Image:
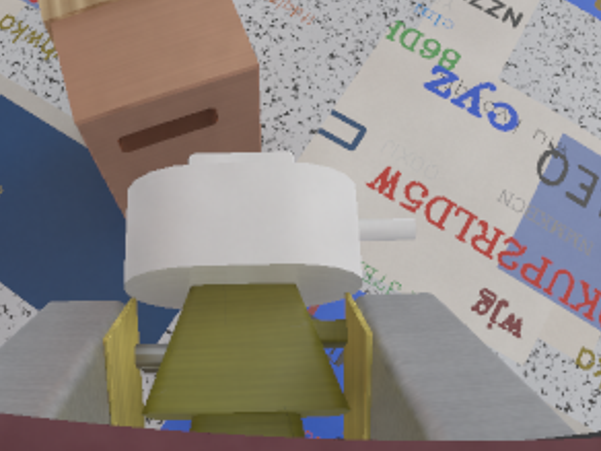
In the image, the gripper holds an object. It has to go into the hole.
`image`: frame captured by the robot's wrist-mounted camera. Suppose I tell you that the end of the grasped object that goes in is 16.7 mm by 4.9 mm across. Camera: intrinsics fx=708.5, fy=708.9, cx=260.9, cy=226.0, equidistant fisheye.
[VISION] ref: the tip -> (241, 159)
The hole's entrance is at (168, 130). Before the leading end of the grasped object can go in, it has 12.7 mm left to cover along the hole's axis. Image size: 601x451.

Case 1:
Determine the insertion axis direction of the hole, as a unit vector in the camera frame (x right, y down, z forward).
[-0.33, -0.89, 0.33]
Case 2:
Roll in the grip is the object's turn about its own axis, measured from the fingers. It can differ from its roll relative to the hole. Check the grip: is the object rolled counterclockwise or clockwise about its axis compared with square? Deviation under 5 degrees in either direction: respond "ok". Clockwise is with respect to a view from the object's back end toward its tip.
ok
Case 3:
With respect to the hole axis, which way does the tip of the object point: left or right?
right
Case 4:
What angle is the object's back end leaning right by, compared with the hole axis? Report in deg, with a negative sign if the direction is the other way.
-17.7
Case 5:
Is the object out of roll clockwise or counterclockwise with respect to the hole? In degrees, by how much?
clockwise, 0.8 degrees
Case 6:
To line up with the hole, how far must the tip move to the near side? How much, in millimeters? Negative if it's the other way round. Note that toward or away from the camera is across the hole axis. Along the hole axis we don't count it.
-6.1
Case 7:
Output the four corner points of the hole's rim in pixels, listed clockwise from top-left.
(116, 138), (216, 105), (219, 123), (123, 154)
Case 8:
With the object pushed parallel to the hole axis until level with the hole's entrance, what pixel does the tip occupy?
(217, 94)
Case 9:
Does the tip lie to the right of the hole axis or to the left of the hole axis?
right
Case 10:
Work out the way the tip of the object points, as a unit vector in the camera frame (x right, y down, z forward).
[-0.03, -0.94, 0.34]
